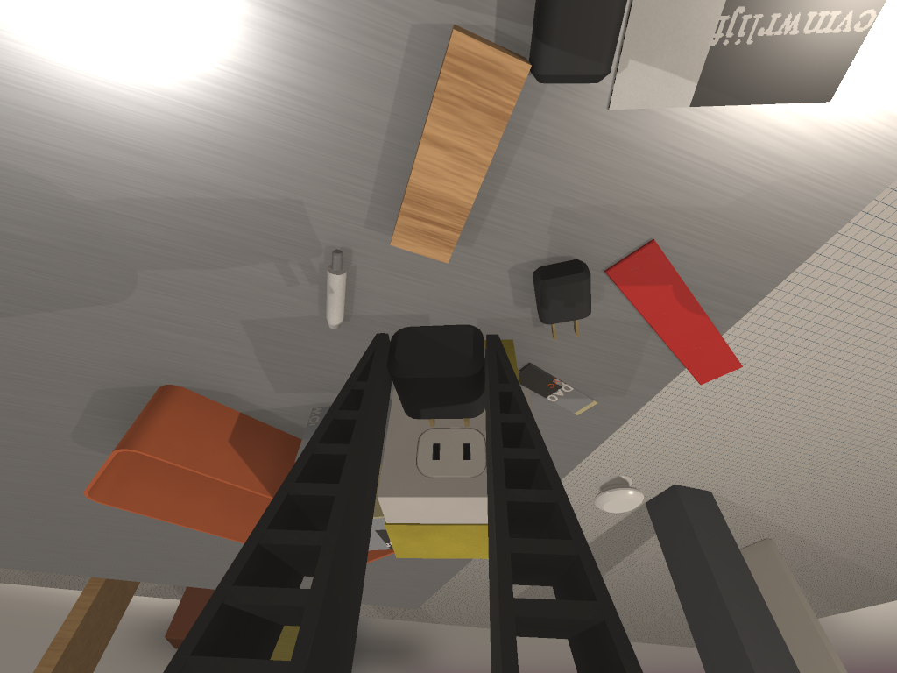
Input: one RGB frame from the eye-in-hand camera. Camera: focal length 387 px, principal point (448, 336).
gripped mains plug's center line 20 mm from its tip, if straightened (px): (448, 384)
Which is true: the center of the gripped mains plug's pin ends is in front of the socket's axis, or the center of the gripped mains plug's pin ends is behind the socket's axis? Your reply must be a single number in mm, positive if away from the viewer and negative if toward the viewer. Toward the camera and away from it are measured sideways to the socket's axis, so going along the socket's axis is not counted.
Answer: 0
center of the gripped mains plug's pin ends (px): (450, 419)
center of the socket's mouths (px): (451, 451)
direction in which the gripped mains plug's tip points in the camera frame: [0.10, 0.62, 0.78]
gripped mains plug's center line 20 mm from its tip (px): (444, 391)
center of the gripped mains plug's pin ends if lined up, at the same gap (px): (449, 419)
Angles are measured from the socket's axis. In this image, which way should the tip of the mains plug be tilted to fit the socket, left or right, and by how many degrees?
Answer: Left, 4 degrees
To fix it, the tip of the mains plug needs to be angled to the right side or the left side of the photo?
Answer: It needs to be angled to the left side.
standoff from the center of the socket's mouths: 23 mm
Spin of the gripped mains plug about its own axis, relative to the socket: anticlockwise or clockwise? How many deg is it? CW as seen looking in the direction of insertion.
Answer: 2° clockwise
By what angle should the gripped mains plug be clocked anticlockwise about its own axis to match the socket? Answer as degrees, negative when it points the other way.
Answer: 2
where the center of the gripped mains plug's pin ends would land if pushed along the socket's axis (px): (451, 451)
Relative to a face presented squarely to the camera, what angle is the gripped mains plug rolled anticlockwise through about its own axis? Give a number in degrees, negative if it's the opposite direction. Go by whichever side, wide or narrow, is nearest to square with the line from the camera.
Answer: -12
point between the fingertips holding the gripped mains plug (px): (438, 349)
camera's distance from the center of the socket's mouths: 16.7 cm
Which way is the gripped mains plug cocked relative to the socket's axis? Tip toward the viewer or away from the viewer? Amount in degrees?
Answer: 8° away
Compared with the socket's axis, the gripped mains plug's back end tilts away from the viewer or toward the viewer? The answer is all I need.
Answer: toward
